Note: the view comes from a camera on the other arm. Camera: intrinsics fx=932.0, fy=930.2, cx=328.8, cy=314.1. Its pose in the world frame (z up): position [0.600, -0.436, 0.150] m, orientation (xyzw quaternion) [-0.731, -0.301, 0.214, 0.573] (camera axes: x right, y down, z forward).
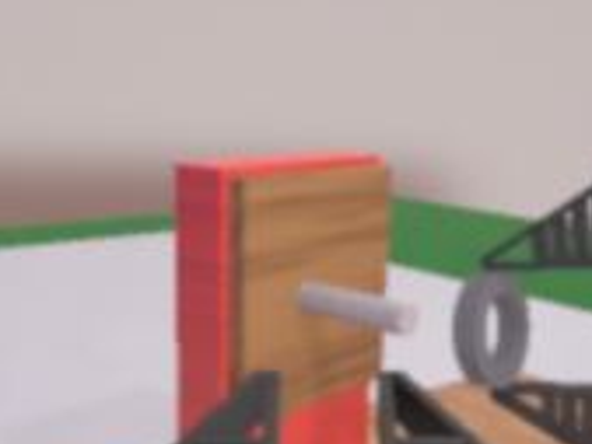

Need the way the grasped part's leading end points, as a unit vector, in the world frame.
[-0.98, -0.10, -0.17]
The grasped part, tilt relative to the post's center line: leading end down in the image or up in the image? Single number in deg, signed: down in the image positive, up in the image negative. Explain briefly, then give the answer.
Leading end at (481, 328)
10 mm back along its center line: (520, 329)
If it were straight, that would be at (520, 336)
The difference has a component of 7.0 px up in the image
At about 4.4 px/mm, that's 7.0 / 4.4 = 1.6 mm
Its back end leans asin(1.6 / 10) = 9° that way, so its leading end points down in the image
So: +9
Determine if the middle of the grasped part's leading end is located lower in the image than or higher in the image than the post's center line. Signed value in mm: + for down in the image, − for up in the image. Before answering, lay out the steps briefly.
Leading end at (481, 328), post at (409, 320)
Gap along the axis ≈ 16.6 mm
Pushed straight on, it lands at (421, 315)
Its miss has a component of 6.9 px up in the image
Scale that way ≈ 4.13 px/mm
Offset = 6.9 / 4.13 = 1.7 mm
So: -1.7
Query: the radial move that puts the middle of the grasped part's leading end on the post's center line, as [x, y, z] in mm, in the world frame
[0.5, -5.1, -0.2]
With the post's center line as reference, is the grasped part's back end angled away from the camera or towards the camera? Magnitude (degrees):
3 degrees towards
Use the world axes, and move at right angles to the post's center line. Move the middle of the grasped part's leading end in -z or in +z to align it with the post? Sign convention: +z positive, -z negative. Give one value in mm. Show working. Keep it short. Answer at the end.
Move down in the image ≈ 1.7 mm, along [0.03, -0.29, -0.96]
Move away from the camera ≈ -4.9 mm, along [-0.09, 0.95, -0.29]
z: 1.7 × -0.96 + -4.9 × -0.29 = -0.2 mm
So: -0.2
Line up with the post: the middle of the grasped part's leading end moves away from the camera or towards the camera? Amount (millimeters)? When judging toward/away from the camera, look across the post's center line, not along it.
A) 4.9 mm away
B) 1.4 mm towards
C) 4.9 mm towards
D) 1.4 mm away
C
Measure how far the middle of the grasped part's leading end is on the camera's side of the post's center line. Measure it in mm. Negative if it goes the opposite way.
-4.9
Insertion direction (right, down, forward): [-0.79, -0.18, 0.59]
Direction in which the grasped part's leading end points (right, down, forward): [-0.78, -0.02, 0.62]
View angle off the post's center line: 59 degrees
